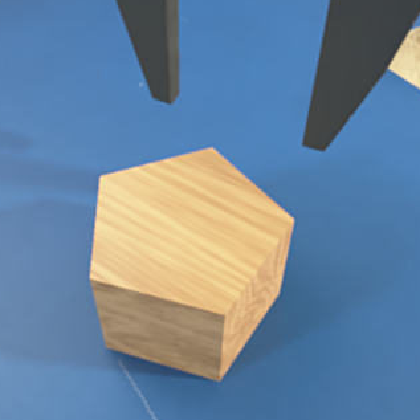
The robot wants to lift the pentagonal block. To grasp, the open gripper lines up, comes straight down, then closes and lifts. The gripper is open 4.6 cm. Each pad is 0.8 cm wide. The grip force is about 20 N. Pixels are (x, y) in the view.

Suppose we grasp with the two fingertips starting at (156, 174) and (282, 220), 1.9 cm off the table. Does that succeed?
No
